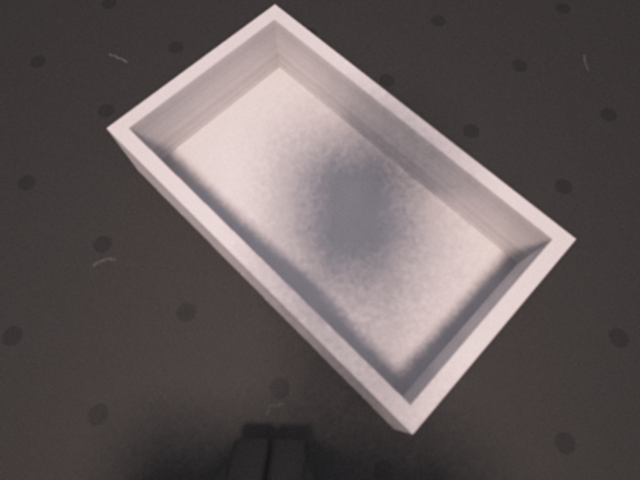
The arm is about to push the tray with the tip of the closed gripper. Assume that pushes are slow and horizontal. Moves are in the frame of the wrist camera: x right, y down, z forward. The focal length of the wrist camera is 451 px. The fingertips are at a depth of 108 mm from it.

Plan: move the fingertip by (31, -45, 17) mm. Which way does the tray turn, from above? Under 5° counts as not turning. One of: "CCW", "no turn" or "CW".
CCW

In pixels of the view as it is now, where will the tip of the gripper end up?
(390, 270)

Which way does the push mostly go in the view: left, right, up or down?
up

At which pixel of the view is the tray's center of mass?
(329, 206)

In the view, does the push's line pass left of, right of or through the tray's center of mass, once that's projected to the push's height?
Right of it

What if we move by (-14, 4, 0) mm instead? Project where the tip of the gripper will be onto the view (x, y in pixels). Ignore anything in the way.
(211, 477)

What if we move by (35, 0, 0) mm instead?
(415, 461)
